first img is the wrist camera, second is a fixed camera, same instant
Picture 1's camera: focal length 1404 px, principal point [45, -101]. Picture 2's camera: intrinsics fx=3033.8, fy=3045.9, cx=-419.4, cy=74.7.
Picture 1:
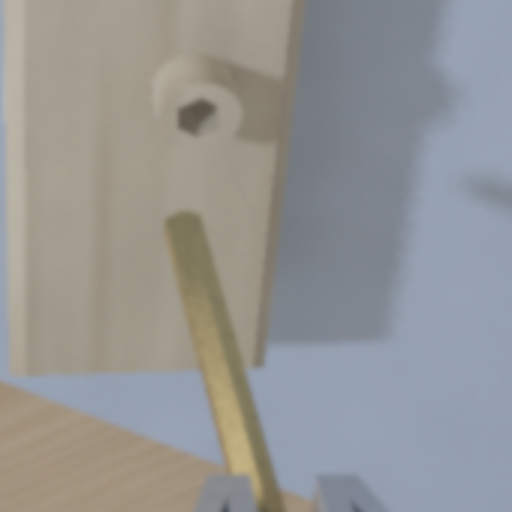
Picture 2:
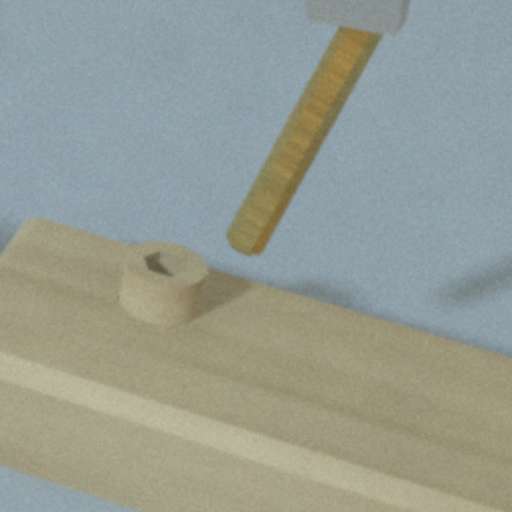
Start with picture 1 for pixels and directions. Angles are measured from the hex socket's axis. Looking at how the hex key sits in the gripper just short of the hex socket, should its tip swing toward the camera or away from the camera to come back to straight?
Its tip should swing 16° away from the camera.

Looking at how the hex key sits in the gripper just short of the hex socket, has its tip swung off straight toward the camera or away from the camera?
Its tip has swung 16° toward the camera.

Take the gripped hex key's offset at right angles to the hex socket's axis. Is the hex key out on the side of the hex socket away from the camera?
Yes

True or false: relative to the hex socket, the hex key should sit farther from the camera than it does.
False

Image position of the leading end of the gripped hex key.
[181, 220]

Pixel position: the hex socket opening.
[199, 117]

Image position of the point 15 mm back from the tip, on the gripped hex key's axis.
[220, 361]

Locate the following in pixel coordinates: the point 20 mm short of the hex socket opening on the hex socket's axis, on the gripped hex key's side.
[231, 261]

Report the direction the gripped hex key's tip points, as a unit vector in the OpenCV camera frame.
[-0.17, -0.69, 0.70]

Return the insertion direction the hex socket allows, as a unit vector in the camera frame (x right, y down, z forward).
[-0.04, -0.49, 0.87]

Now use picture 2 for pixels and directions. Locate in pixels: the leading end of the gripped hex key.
[242, 246]

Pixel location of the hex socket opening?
[166, 263]

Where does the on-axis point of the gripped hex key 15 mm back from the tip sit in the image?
[308, 126]

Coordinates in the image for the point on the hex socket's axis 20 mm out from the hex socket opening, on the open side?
[195, 97]

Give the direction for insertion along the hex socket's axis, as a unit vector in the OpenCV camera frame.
[-0.05, 0.87, 0.50]

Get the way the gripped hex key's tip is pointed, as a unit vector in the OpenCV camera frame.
[-0.33, 0.82, 0.47]

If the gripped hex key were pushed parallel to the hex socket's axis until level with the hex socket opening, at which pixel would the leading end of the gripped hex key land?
[233, 295]

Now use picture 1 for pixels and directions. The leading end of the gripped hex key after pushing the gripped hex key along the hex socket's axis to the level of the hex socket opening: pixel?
[173, 179]

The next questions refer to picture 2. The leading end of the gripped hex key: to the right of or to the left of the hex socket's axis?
right

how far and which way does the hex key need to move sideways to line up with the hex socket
7.2 mm left
